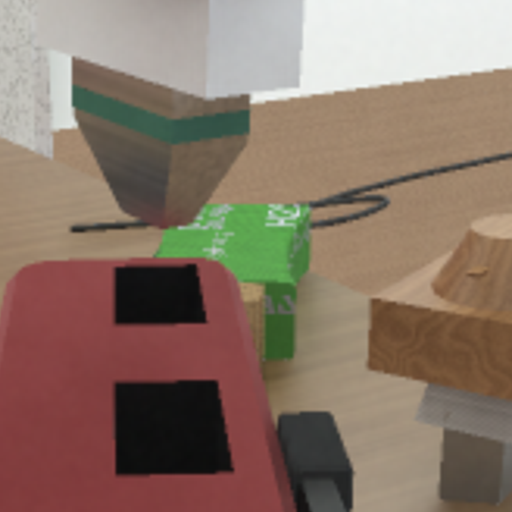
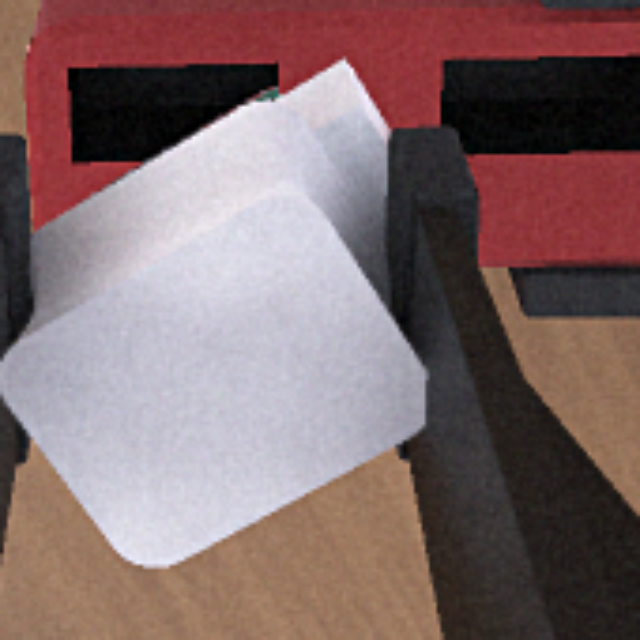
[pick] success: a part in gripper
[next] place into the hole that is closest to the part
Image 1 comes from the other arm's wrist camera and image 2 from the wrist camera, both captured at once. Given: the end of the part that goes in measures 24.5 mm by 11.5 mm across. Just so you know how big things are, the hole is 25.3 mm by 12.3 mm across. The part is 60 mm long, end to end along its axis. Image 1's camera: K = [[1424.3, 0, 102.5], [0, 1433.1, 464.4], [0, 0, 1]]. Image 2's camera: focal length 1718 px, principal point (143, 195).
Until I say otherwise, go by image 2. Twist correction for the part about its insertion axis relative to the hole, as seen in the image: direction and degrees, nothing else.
clockwise 31°
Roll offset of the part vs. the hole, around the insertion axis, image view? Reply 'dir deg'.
ccw 31
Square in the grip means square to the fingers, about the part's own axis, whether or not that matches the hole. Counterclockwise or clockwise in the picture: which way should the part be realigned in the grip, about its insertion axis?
clockwise
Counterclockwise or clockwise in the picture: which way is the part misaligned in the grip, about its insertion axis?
counterclockwise
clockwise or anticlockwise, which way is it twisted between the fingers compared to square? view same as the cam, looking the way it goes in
anticlockwise
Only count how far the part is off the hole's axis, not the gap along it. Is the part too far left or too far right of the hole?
right
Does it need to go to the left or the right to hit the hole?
left
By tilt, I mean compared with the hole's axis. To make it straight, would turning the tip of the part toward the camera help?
Yes
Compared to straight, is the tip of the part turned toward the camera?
No
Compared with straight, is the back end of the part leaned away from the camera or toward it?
Toward the camera
